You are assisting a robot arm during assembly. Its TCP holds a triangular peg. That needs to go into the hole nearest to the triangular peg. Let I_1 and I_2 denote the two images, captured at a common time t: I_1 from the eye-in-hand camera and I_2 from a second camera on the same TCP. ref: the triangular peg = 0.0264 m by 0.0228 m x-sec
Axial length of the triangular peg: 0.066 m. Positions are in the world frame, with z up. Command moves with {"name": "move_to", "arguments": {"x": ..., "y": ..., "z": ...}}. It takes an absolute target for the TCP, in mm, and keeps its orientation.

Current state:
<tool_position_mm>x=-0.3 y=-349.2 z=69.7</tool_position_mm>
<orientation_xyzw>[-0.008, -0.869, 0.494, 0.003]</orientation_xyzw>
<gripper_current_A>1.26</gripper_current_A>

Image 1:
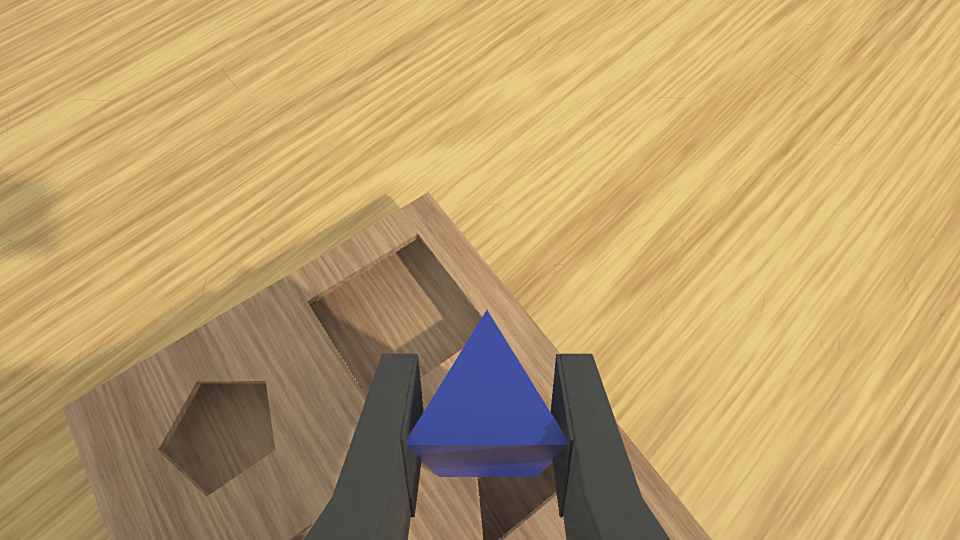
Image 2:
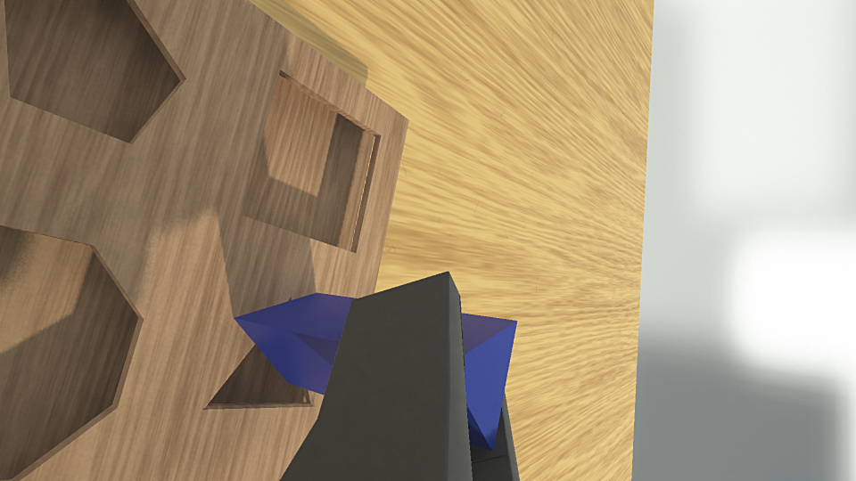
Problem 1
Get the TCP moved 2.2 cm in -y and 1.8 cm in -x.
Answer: {"name": "move_to", "arguments": {"x": -18.3, "y": -371.2, "z": 69.7}}
